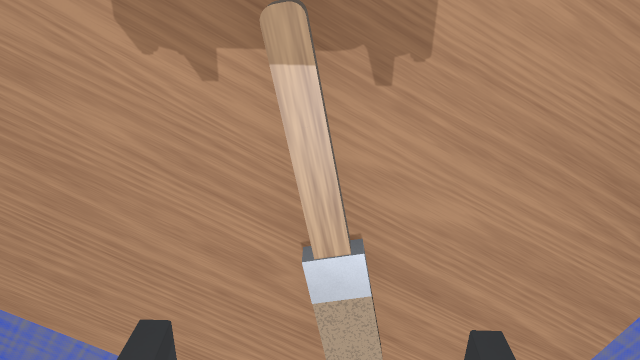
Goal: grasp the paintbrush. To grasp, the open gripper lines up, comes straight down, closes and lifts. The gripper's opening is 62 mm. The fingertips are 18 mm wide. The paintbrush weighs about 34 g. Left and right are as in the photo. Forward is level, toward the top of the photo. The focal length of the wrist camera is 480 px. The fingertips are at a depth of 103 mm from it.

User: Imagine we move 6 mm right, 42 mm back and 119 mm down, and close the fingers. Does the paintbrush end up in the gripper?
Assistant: Yes

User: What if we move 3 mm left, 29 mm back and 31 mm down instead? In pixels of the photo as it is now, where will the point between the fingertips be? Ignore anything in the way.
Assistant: (312, 348)
